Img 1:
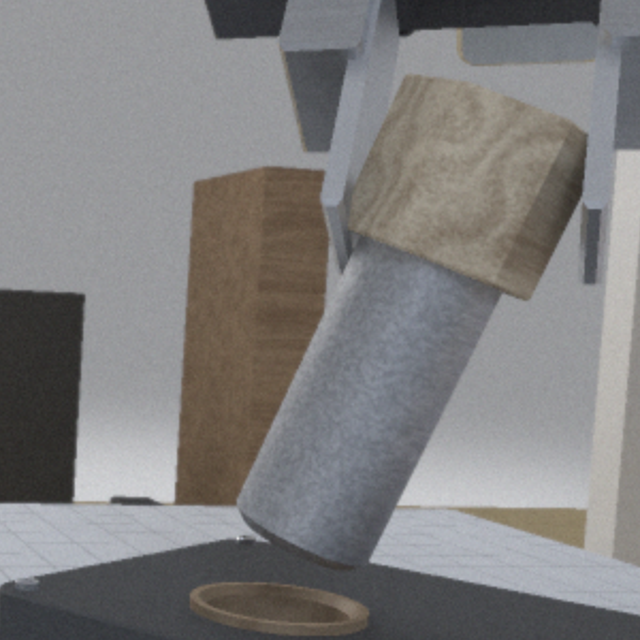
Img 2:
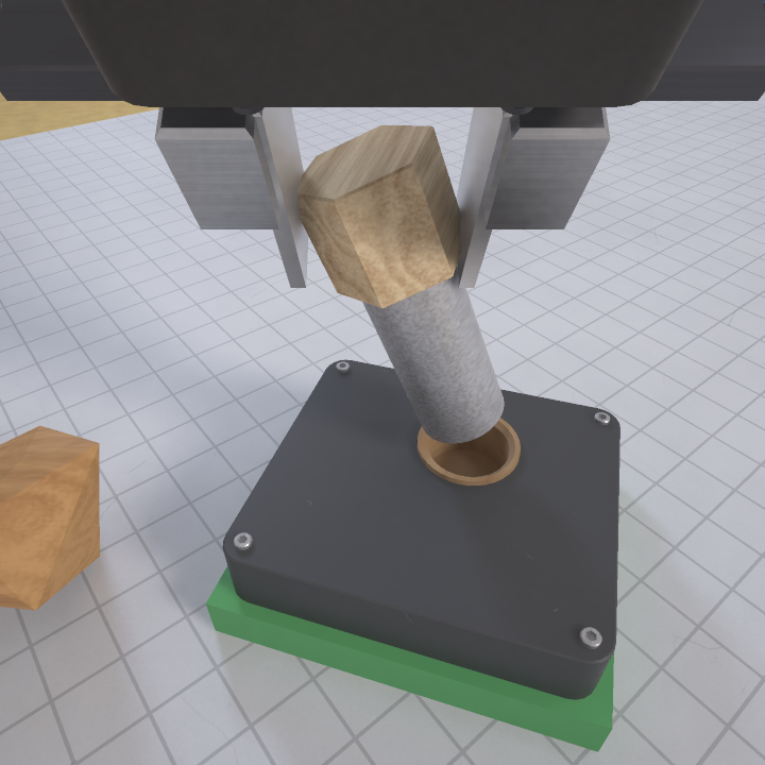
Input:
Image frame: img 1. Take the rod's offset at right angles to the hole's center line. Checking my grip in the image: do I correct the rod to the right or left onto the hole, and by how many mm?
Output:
Left, 2.3 mm
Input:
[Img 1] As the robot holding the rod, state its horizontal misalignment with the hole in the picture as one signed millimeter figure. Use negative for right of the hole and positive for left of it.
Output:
-2.3 mm
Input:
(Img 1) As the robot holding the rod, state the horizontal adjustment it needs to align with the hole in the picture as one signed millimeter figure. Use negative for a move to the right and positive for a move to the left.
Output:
+2.3 mm
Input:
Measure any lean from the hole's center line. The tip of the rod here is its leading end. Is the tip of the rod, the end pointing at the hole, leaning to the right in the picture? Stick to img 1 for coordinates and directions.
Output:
No
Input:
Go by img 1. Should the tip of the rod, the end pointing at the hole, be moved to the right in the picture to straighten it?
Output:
Yes
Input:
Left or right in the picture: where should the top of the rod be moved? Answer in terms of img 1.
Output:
Left
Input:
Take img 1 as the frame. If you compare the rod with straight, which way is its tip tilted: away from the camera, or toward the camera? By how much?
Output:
Away from the camera, 3 degrees
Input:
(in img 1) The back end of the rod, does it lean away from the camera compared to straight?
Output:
No
